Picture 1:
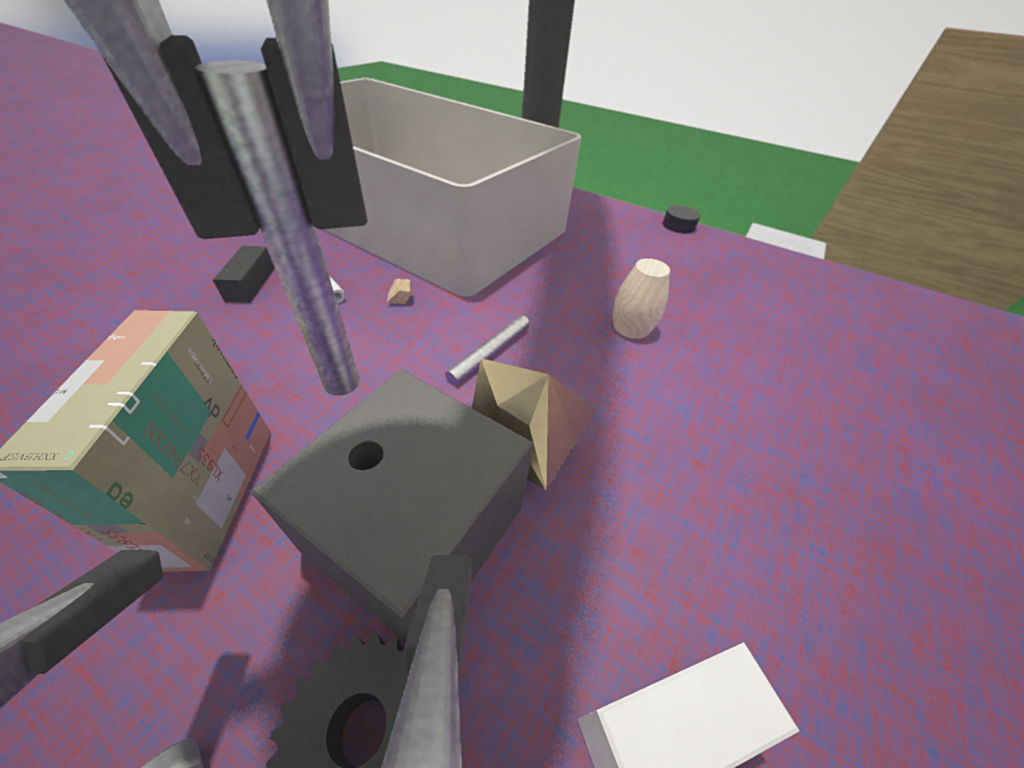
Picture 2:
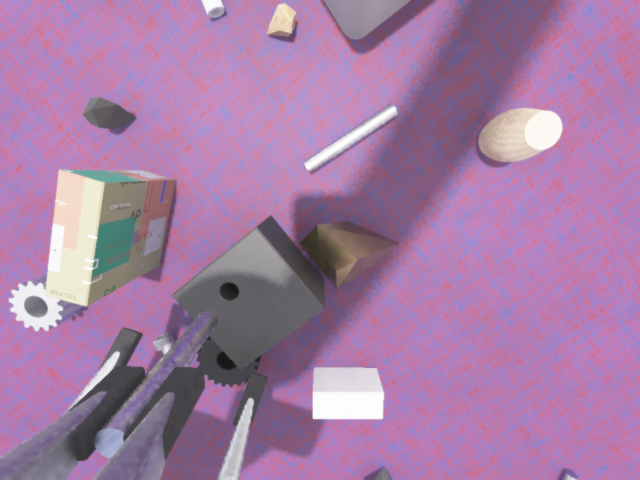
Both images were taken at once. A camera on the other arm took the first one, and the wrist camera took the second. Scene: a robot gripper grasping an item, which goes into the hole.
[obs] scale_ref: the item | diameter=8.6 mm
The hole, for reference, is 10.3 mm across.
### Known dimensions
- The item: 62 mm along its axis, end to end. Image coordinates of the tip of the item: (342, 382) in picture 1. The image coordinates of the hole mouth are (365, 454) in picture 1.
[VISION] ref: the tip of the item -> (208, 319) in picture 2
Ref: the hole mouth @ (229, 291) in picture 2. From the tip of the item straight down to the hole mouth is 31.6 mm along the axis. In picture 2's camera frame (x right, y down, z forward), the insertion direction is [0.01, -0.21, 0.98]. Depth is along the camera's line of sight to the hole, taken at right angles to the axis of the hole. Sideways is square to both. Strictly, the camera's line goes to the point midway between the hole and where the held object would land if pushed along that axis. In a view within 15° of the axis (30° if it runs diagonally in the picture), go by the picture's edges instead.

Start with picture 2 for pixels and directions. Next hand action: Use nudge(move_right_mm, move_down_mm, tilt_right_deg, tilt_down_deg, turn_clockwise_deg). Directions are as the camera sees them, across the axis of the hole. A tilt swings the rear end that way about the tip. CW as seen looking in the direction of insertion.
nudge(-0.4, 0.0, 0, 0, 0)
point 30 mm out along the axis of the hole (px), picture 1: (342, 387)
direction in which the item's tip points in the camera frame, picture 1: [-0.06, 0.68, 0.73]
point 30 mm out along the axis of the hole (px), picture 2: (208, 317)
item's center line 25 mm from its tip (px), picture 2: (182, 352)
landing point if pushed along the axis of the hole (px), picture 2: (229, 291)
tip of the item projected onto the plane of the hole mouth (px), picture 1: (367, 454)
